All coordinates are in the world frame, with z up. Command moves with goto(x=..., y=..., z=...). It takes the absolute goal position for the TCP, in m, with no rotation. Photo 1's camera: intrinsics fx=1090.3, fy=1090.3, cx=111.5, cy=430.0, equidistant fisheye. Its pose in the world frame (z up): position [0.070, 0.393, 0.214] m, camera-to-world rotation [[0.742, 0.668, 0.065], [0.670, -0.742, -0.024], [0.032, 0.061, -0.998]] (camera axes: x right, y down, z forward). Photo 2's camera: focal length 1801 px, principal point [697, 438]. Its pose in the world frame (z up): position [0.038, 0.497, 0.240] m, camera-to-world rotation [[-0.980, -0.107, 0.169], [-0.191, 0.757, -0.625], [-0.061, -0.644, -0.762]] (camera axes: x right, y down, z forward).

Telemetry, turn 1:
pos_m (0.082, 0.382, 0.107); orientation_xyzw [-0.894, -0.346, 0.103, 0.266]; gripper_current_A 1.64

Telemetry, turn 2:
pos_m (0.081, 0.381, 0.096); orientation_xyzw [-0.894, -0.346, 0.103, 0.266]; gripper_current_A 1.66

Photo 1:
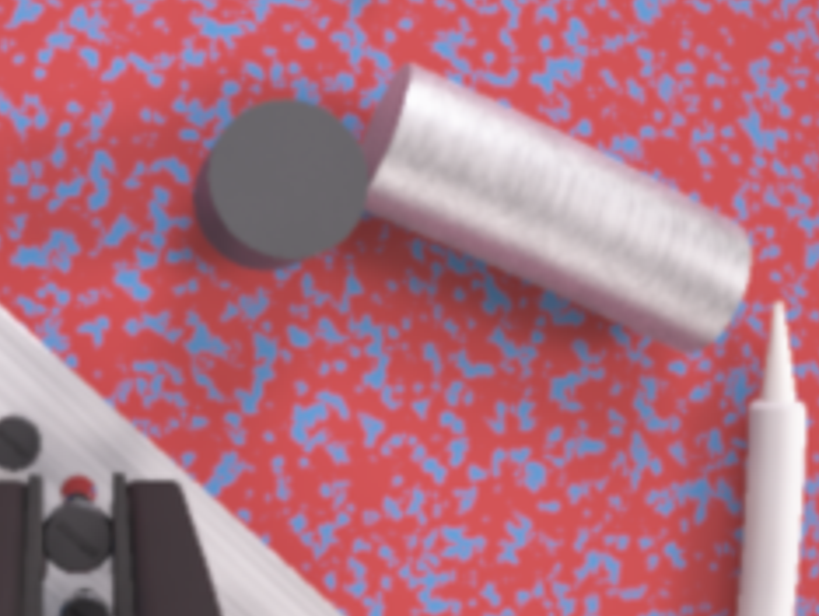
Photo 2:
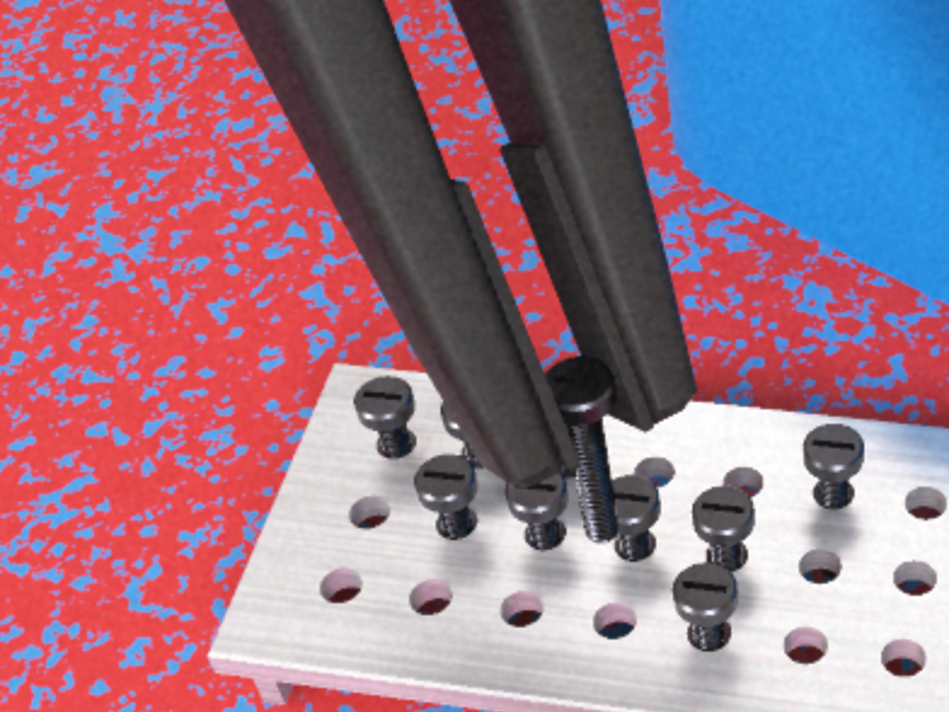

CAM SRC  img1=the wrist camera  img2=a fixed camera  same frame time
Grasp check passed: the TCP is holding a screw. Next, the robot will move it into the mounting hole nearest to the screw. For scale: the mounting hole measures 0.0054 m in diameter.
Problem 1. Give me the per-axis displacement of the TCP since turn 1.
(-0.001, -0.001, -0.011)
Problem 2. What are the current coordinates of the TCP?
(0.081, 0.381, 0.096)
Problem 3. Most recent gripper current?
1.66 A
